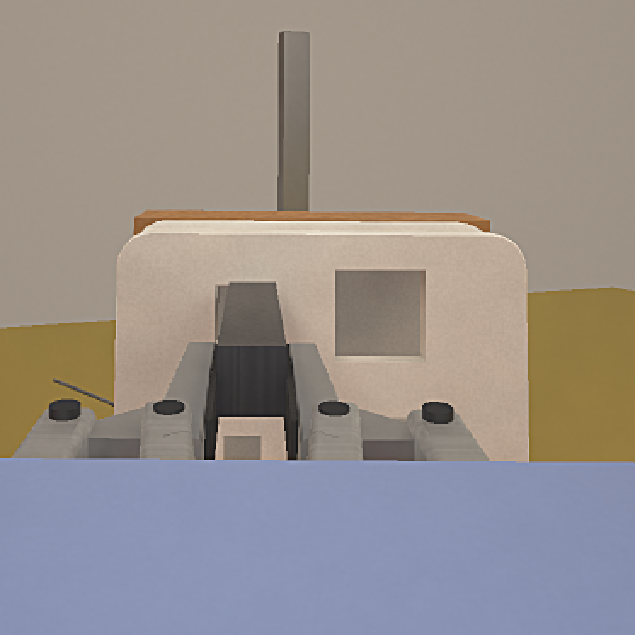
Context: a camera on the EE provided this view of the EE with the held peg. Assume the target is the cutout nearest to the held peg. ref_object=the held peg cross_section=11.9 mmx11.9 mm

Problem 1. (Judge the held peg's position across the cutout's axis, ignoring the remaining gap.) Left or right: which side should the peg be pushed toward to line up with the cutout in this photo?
left

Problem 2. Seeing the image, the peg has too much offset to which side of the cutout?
The right

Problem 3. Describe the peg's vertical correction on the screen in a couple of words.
Move it down

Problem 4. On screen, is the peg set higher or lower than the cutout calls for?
higher
